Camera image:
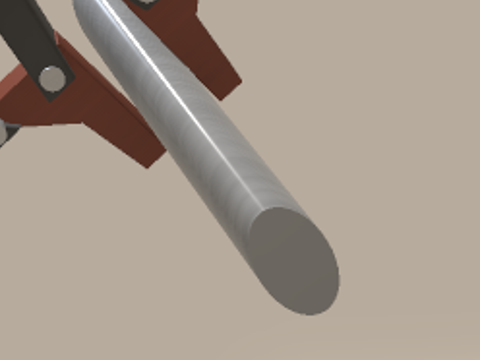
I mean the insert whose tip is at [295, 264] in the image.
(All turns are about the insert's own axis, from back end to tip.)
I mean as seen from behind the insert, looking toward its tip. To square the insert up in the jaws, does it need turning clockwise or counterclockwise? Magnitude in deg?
Clockwise, 11.1 degrees
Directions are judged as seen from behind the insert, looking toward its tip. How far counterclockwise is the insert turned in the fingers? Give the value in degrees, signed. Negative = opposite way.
+11.1
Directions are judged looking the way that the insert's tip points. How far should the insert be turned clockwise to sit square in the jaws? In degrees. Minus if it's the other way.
+11.1
